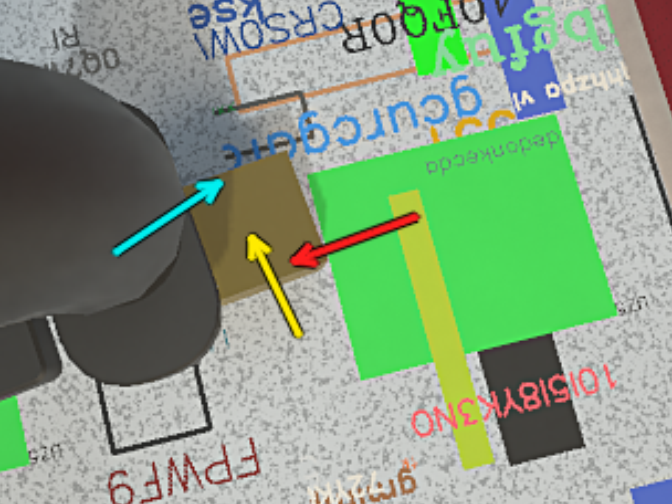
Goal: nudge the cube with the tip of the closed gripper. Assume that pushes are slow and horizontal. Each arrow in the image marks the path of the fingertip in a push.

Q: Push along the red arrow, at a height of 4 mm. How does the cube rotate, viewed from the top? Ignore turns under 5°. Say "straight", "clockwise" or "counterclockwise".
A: clockwise
